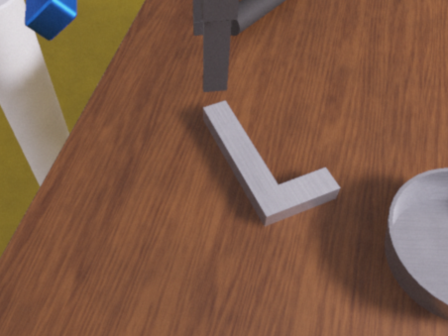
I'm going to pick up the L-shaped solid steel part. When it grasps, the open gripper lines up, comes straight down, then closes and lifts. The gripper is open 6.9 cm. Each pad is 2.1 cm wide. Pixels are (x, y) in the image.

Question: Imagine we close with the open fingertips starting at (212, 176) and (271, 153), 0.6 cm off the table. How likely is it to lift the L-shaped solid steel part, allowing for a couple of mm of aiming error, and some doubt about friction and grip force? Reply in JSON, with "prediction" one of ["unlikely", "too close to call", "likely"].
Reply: {"prediction": "likely"}
